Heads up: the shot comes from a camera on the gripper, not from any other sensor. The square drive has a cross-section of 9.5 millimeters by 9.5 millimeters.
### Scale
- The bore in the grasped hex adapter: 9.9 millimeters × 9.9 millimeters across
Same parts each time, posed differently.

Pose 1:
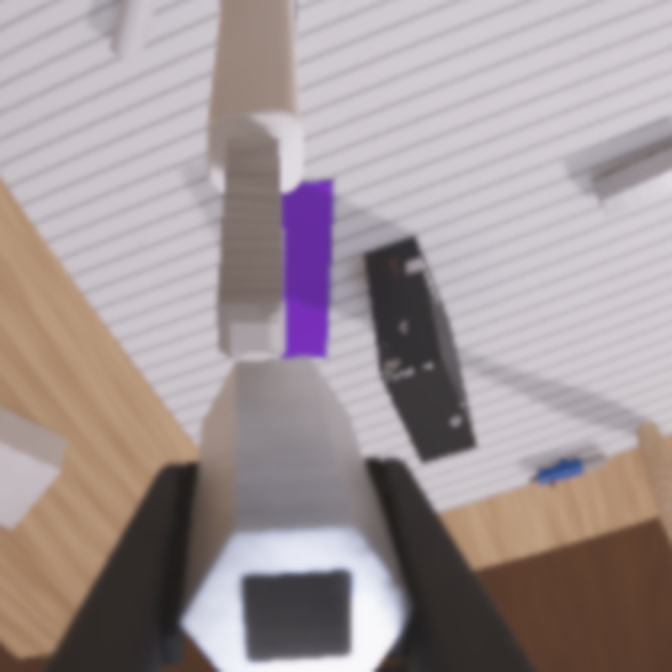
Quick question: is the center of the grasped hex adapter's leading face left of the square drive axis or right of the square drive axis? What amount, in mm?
3 mm right

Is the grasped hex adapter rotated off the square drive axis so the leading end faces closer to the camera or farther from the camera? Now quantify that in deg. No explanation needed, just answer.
26 degrees farther

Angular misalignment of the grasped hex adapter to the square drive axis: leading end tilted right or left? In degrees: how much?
2 degrees left

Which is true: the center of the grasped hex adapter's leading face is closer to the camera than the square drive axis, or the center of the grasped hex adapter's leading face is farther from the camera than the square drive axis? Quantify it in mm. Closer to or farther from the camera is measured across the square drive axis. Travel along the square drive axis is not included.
4 mm farther
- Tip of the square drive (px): (250, 338)
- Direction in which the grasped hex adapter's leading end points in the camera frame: [-0.05, -0.14, 0.99]

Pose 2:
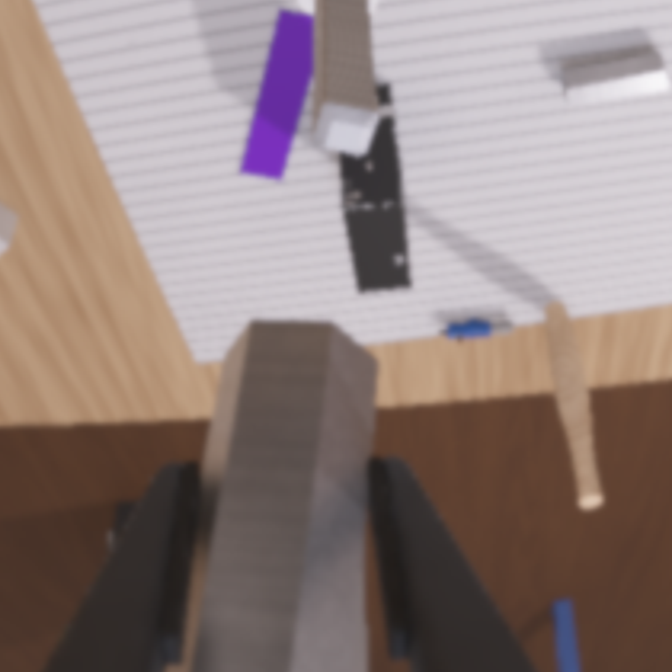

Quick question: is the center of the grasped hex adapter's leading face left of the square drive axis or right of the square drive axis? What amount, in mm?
6 mm left

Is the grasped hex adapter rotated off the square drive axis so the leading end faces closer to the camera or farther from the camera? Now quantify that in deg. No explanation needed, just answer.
6 degrees closer

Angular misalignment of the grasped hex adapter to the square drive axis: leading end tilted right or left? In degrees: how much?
6 degrees right

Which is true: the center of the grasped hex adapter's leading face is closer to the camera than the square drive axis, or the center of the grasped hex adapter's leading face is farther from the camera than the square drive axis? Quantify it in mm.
7 mm closer
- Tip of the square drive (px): (344, 136)
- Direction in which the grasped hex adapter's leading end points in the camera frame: [0.12, -0.76, 0.64]

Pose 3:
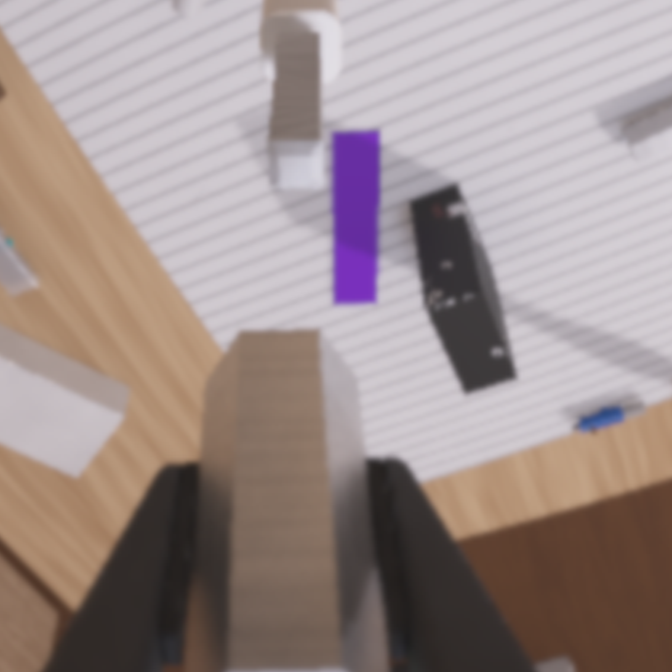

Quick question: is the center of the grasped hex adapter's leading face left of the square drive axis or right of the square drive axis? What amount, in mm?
1 mm left

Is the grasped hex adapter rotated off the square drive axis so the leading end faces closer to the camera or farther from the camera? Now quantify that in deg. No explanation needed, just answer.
2 degrees farther

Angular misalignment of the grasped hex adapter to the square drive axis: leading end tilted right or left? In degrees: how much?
2 degrees left

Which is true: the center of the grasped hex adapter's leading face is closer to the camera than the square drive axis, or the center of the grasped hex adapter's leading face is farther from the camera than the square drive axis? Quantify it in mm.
1 mm farther
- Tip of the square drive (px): (295, 170)
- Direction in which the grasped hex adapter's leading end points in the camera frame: [-0.01, -0.52, 0.85]

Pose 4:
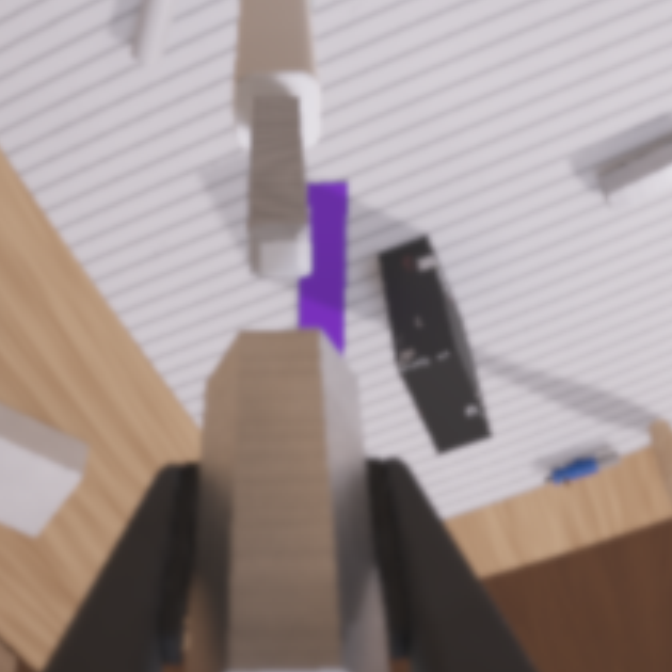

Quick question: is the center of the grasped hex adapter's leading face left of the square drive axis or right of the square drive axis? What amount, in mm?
0 mm

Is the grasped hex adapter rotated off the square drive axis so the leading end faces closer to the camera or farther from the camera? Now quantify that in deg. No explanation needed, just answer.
0 degrees

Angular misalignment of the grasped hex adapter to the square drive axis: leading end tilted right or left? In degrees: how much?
0 degrees

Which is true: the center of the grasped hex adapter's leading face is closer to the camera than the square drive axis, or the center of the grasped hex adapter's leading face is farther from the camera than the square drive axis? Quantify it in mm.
0 mm
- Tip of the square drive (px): (279, 257)
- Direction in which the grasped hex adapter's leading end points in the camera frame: [-0.01, -0.52, 0.85]

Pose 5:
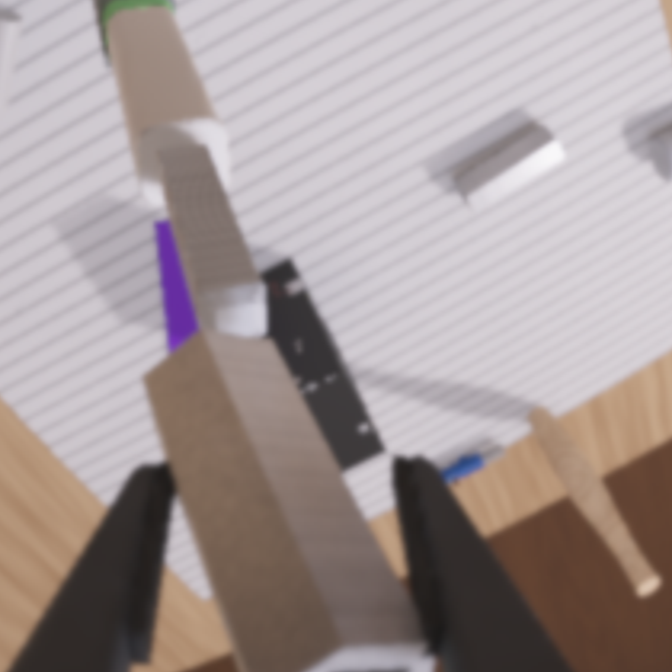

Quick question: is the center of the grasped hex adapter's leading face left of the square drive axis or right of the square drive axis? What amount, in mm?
6 mm left

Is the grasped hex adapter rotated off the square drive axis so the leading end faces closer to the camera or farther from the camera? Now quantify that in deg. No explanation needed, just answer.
1 degree closer

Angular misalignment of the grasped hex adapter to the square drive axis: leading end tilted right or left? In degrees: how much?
5 degrees left

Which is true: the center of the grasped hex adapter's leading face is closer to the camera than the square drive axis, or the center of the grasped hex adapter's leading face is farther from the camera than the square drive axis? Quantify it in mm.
3 mm closer
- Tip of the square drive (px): (235, 322)
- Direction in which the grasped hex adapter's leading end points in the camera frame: [-0.32, -0.49, 0.81]

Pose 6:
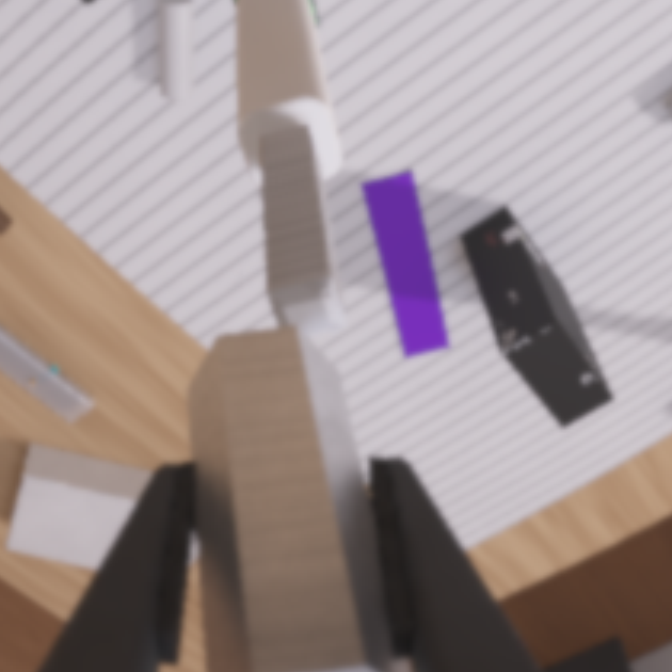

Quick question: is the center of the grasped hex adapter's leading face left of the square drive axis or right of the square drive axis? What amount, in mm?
7 mm left

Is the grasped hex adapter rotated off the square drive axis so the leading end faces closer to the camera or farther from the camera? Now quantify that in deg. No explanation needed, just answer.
1 degree closer

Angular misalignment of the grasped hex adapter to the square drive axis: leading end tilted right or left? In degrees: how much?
4 degrees left

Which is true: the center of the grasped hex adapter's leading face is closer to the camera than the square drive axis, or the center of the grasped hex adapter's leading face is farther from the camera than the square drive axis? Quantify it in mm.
0 mm
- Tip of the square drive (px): (308, 318)
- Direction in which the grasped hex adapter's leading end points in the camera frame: [-0.12, -0.53, 0.84]
